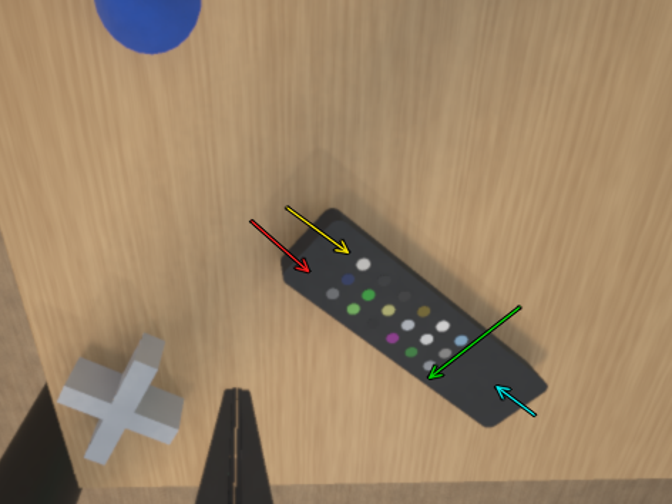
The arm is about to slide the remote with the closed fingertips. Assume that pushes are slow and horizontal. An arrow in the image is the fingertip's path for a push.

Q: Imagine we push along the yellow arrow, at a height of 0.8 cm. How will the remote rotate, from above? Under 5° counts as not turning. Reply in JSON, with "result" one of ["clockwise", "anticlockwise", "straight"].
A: {"result": "straight"}
